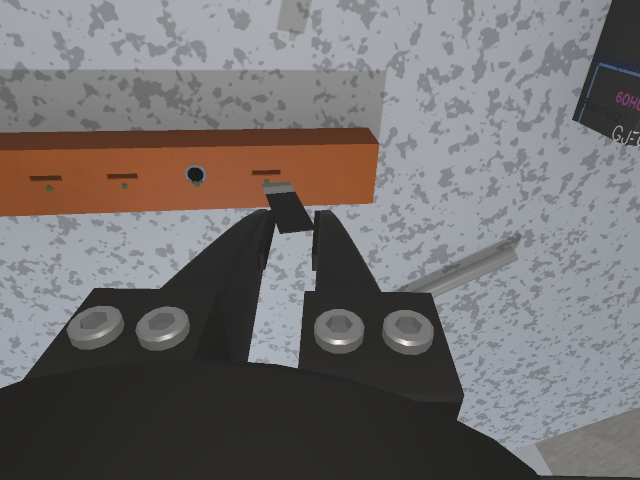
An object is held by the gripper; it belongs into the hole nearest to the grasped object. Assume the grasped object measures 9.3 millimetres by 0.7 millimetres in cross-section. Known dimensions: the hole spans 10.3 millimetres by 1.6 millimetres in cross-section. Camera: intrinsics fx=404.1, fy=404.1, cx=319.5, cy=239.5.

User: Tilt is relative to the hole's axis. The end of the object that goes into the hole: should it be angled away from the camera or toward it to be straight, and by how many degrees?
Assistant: Toward the camera, 7°
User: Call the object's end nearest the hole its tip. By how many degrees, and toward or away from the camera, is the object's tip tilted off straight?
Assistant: 7 degrees, away from the camera.
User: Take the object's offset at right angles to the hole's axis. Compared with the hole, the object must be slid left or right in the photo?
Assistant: Left
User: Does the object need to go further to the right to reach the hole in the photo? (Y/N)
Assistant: N
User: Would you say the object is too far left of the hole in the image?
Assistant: No
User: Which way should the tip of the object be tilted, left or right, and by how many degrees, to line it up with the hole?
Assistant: Right, 7 degrees
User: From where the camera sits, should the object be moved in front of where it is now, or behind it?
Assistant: behind
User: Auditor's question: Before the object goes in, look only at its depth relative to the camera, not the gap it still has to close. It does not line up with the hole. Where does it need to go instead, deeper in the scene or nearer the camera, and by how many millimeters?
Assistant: Deeper in the scene, 3.3 mm
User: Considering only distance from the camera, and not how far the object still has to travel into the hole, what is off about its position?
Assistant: It is too close to the camera
